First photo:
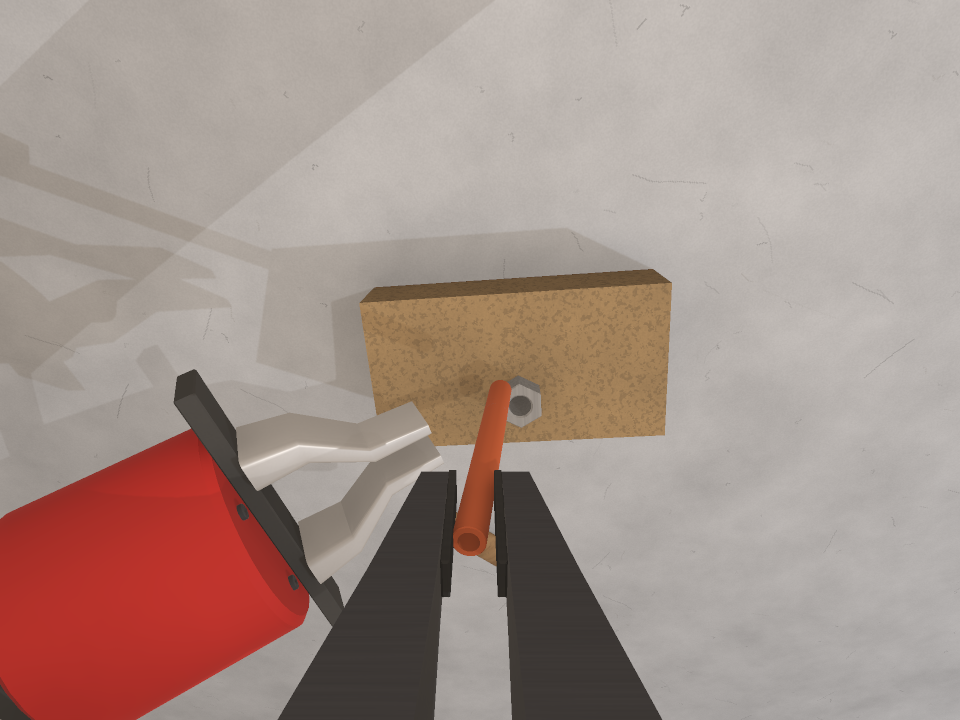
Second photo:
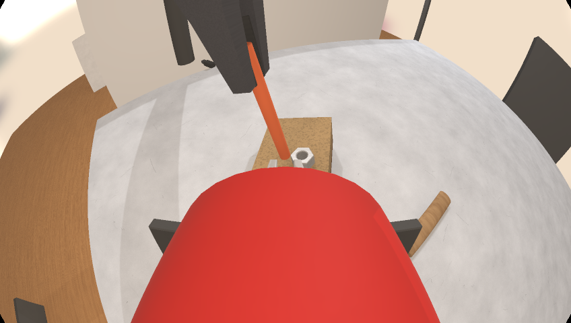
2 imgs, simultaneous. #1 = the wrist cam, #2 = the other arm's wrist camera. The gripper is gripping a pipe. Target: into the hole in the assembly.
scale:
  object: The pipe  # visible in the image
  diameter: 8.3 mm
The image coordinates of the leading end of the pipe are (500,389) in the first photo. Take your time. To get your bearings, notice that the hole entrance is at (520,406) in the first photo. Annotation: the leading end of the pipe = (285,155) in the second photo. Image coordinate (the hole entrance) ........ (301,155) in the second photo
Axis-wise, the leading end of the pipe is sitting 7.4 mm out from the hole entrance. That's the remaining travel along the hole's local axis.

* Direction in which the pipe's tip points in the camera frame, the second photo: [0.22, 0.57, 0.79]
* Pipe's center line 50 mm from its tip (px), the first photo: (486,456)

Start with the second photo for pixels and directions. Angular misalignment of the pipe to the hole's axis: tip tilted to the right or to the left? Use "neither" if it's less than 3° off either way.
neither

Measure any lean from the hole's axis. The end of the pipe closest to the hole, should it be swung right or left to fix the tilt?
It should be swung left.
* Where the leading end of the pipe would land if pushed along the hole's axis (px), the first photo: (500,382)
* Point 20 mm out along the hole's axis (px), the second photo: (297,136)
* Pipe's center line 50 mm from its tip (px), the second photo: (265,104)

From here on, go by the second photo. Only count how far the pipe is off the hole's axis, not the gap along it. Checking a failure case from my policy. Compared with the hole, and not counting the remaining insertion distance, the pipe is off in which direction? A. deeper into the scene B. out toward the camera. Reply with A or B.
B

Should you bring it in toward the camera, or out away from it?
Out away from it
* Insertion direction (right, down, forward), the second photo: [0.20, 0.64, 0.74]
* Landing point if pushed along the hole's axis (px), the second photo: (287,161)
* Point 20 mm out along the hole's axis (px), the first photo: (521,430)

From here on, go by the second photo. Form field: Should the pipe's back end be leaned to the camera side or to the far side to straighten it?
The back end should be leaned 4° to the far side.

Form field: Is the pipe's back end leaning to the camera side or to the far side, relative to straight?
The back end leans 4° to the camera side.

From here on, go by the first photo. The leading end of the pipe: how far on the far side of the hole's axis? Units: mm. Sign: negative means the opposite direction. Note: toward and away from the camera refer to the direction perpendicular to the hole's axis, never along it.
-10.8
